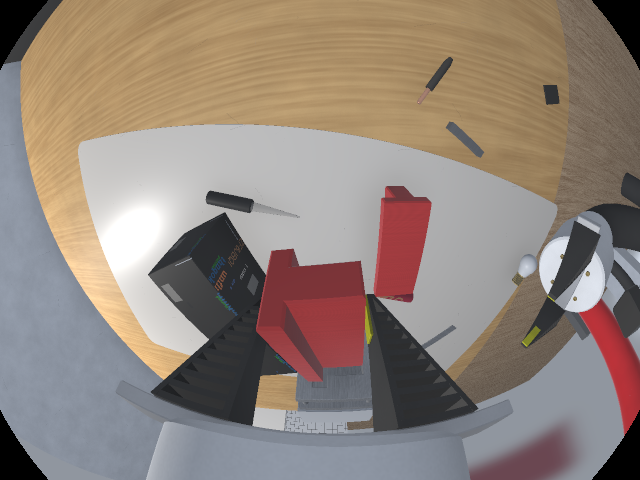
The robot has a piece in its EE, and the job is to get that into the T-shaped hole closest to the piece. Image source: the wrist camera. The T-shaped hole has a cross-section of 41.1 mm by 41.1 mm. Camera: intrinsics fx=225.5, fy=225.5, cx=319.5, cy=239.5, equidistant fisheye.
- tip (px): (335, 356)
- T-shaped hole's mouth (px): (337, 364)
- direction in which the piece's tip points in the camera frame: [0.15, 0.71, 0.68]
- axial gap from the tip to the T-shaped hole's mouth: 19 mm
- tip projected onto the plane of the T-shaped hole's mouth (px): (335, 366)
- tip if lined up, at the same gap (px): (338, 354)
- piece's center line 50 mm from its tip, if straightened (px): (336, 317)
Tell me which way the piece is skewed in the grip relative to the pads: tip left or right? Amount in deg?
right, 10°
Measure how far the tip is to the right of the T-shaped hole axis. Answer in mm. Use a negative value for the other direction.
-2
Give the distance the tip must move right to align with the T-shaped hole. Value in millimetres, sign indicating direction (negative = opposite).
2
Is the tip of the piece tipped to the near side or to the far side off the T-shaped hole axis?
far side
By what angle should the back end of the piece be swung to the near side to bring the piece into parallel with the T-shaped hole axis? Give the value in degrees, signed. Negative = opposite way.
-13
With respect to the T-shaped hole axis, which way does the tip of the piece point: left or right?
right
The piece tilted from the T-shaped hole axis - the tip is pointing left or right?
right
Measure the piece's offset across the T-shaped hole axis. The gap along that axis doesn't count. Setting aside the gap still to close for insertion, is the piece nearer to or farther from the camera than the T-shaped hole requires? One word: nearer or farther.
nearer
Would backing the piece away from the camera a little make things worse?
No
